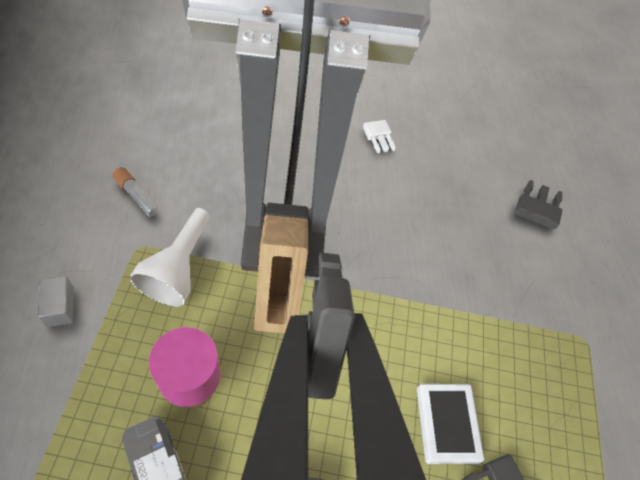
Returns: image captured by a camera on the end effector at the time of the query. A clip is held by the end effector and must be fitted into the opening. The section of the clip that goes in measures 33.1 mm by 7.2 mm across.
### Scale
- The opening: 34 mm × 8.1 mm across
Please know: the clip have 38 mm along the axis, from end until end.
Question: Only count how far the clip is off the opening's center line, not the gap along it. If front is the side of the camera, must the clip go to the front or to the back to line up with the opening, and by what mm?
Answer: To the back, 8 mm.

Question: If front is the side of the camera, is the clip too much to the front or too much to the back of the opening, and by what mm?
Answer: Too much to the front, 8 mm.

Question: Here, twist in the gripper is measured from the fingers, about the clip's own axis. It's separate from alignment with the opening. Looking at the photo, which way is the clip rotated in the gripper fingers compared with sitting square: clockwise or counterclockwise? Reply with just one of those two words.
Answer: clockwise

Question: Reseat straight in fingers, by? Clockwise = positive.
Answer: -11°

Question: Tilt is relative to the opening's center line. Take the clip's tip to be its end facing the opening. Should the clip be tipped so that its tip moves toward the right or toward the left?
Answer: Its tip should move toward the right.

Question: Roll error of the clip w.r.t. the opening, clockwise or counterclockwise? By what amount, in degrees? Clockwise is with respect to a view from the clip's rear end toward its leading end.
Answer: clockwise, 2°

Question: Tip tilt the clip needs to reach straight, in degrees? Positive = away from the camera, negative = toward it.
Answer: -4°

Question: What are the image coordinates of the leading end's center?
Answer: [323, 287]

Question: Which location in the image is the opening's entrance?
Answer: [279, 291]

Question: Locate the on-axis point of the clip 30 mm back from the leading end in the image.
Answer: [327, 341]

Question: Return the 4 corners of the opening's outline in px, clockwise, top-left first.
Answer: [272, 255], [294, 257], [286, 324], [266, 323]

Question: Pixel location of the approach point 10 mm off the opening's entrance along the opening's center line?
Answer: [278, 308]

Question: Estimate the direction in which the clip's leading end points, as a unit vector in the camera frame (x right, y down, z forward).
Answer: [-0.03, -0.50, 0.86]

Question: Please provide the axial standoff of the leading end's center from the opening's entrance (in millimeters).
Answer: 7 mm

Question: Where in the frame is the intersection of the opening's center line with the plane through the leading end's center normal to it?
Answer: [278, 302]

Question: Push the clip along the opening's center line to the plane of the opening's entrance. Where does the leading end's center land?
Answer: [322, 276]
